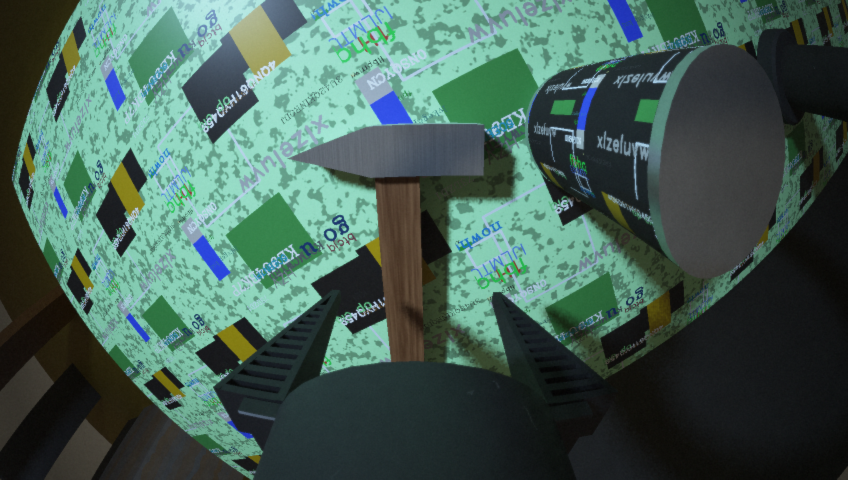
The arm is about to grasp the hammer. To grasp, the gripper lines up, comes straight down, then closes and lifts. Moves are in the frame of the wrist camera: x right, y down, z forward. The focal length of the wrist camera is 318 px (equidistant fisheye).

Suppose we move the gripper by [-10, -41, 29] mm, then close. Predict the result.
It's held firmly, and lifts cleanly.
